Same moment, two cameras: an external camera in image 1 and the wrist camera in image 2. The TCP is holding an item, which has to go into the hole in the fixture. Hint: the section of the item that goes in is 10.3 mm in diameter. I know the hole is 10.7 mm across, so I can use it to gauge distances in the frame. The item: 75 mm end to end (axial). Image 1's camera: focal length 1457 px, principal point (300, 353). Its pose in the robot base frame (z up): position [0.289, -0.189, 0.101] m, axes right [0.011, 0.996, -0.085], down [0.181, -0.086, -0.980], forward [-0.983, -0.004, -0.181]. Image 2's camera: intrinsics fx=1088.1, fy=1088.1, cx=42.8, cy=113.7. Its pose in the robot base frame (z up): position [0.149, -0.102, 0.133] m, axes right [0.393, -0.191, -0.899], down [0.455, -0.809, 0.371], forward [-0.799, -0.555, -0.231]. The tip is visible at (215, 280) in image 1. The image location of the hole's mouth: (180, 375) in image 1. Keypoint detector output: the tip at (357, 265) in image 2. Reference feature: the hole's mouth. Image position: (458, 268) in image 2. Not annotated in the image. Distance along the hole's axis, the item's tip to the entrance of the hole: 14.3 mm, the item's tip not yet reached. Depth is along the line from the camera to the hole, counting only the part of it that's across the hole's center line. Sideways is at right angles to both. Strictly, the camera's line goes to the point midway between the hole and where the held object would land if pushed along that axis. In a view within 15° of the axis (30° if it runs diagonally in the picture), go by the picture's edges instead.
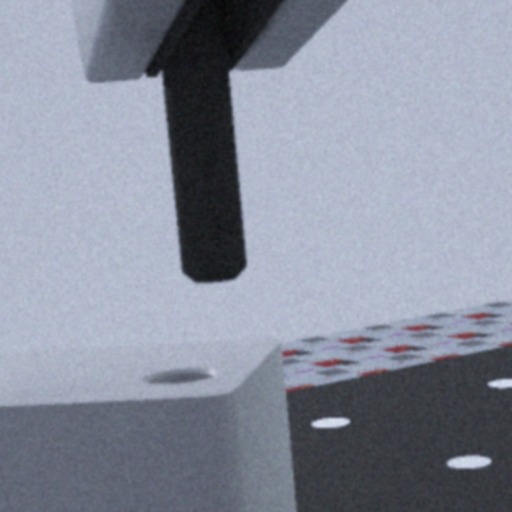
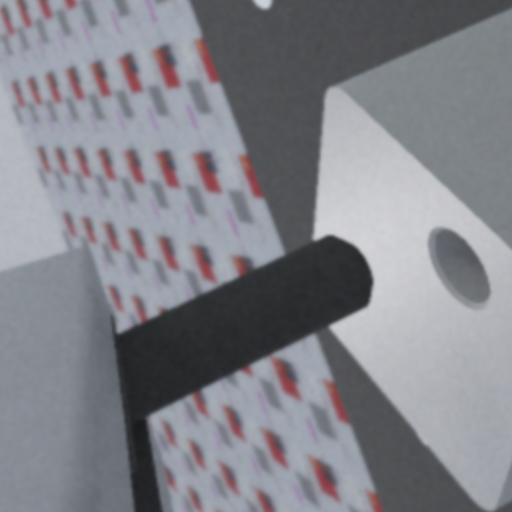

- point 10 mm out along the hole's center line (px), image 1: (173, 313)
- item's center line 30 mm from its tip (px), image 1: (196, 85)
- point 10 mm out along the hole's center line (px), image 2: (395, 299)
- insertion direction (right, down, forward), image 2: [0.90, -0.37, 0.23]
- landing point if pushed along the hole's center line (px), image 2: (448, 221)
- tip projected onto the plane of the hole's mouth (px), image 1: (224, 369)
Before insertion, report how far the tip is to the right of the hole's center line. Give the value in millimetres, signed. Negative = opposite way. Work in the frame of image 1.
+6.9
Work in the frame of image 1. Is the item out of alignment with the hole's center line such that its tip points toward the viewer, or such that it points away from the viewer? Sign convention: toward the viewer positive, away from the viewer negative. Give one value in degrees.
0
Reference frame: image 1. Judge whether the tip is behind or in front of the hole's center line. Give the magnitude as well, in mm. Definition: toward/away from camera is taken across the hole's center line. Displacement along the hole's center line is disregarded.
behind, 1.4 mm
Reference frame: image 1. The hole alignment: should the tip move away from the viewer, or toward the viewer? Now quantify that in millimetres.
toward, 1.4 mm
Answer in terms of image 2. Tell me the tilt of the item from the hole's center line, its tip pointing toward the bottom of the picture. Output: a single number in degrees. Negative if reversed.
0
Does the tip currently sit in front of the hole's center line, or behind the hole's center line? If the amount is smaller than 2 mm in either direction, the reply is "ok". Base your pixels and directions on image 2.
in front
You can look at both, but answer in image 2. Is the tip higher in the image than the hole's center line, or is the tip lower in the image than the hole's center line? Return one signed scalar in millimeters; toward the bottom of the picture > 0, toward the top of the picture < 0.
-5.8
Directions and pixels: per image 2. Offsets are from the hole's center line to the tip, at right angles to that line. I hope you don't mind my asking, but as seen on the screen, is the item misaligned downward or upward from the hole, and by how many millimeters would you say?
Upward, 5.8 mm
